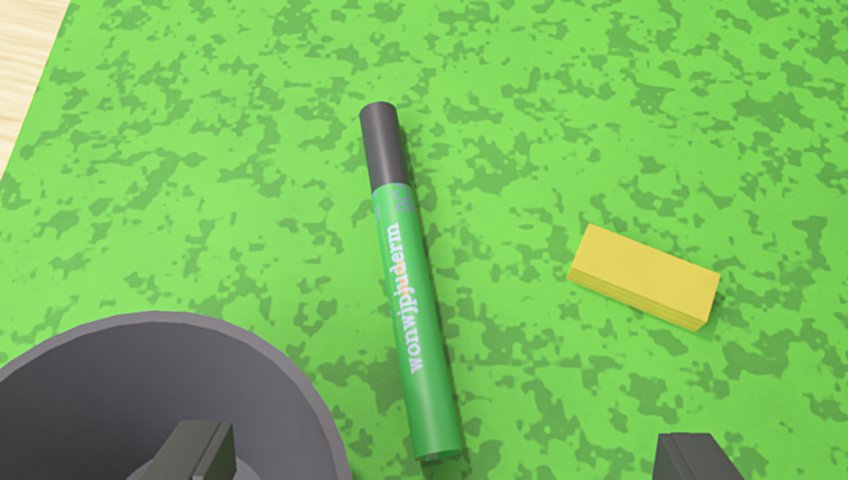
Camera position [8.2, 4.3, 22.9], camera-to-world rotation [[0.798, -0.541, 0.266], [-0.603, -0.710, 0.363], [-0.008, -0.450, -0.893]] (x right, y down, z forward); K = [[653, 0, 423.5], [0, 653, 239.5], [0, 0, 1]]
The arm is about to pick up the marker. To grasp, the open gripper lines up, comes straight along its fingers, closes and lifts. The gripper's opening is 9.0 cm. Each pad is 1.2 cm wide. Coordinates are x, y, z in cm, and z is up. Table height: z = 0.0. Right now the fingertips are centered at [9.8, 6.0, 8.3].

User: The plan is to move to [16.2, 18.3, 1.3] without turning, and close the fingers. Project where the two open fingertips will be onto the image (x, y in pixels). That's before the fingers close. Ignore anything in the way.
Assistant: [265, 126] and [487, 129]

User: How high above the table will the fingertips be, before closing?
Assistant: 1.3 cm

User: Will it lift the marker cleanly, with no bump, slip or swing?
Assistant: Yes.
